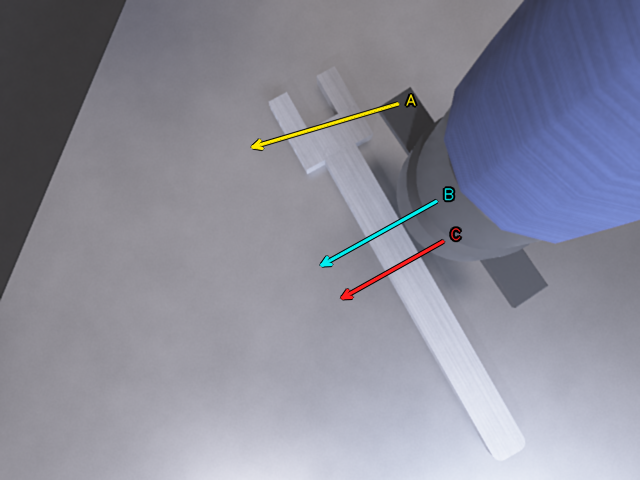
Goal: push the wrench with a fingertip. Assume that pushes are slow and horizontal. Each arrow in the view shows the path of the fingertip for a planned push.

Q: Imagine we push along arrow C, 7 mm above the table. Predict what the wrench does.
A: It slides, and turns clockwise by about 25° (seen from above).
